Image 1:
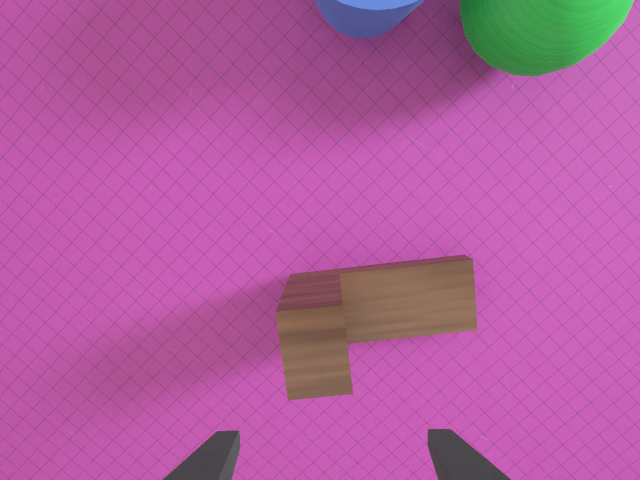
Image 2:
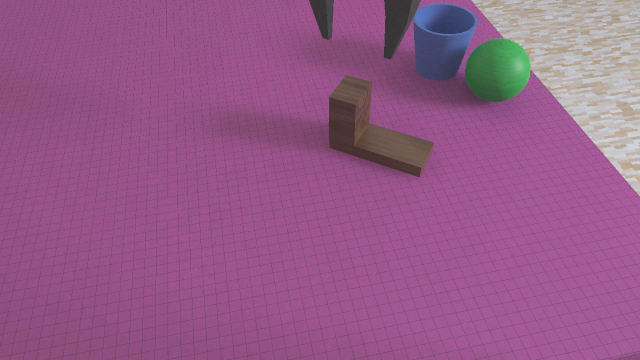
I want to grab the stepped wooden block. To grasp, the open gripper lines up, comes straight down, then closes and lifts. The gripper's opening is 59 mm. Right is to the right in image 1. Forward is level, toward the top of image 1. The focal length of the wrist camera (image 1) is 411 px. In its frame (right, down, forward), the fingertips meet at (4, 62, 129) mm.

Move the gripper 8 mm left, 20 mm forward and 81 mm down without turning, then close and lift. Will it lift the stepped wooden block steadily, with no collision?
Yes.
